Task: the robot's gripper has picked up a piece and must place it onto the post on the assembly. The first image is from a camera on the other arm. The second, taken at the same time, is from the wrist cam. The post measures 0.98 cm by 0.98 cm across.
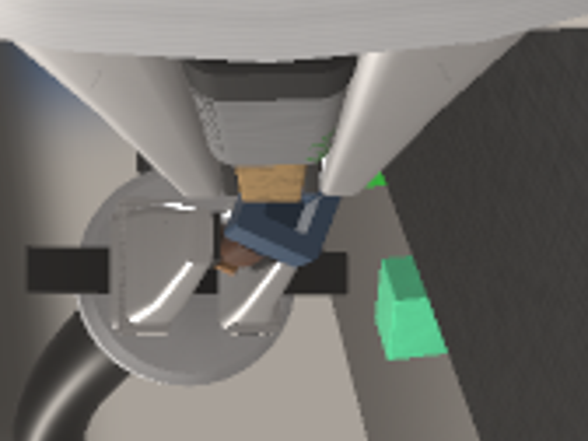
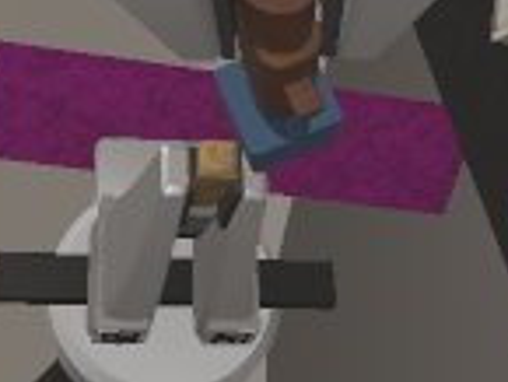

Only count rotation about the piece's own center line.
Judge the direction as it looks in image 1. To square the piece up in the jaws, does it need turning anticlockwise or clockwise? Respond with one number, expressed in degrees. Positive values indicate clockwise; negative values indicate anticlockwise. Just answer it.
-23

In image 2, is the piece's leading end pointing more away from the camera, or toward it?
Away

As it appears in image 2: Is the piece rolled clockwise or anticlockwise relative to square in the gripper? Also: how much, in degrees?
Anticlockwise, 23°

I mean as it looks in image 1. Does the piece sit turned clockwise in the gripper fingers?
Yes
